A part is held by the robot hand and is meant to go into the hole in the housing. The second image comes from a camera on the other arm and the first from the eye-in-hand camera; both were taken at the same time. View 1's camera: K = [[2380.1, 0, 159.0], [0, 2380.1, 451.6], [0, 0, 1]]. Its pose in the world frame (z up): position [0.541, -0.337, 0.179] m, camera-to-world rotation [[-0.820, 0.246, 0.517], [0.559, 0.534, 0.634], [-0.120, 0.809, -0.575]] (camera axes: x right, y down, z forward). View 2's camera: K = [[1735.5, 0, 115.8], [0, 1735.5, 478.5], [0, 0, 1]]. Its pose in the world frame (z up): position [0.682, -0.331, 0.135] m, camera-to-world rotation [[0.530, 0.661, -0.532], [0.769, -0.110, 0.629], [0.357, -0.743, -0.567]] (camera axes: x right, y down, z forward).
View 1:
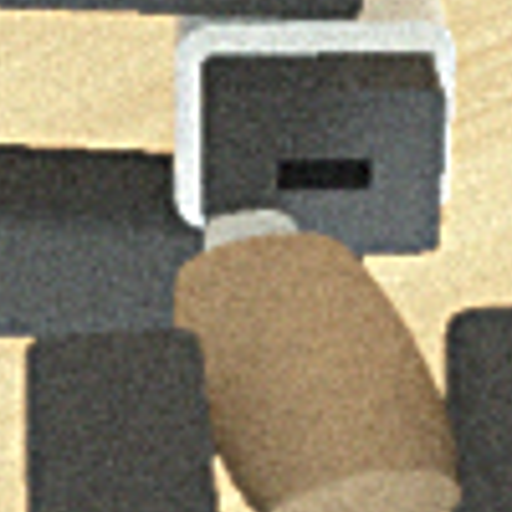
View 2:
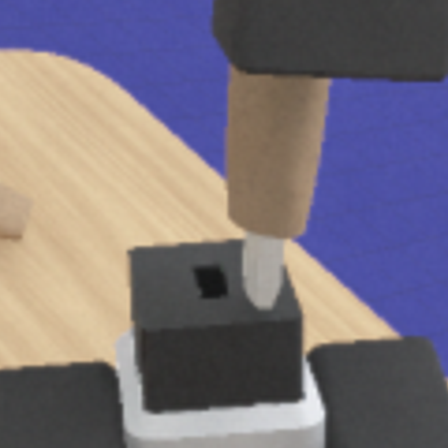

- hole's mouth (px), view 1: x=323, y=175
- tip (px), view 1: x=241, y=221
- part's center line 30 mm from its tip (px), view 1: x=364, y=507
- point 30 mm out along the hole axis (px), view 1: x=370, y=404
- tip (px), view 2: x=258, y=300
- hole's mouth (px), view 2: x=211, y=280
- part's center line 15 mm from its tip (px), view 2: x=277, y=87
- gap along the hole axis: 0.5 mm
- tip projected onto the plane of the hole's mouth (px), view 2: x=259, y=307
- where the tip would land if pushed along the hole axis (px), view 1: x=241, y=217

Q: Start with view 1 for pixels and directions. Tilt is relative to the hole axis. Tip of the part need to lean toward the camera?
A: No

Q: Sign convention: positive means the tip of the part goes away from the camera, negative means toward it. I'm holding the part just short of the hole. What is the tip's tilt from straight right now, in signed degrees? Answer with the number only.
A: -9

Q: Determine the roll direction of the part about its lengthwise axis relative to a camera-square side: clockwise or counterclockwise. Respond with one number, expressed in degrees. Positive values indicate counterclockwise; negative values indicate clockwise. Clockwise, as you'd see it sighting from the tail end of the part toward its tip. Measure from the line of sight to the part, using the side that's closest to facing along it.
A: -18

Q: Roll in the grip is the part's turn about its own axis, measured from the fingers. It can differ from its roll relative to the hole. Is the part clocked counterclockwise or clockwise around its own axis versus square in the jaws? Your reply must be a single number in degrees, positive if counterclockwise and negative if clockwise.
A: 0

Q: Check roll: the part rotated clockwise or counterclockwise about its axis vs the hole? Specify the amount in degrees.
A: counterclockwise, 3 degrees

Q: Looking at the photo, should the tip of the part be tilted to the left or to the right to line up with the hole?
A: To the right.

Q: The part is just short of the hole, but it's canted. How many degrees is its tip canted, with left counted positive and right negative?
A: +9°

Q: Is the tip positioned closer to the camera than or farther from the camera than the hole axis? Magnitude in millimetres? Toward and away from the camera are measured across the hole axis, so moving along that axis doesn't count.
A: farther, 2.0 mm

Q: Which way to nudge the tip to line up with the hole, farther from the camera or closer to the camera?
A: closer

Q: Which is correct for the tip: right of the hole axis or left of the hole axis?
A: left

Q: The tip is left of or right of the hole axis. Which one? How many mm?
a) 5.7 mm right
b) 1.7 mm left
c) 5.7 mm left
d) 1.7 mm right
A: c

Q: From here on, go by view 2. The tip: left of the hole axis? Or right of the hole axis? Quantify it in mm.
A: right, 3.4 mm
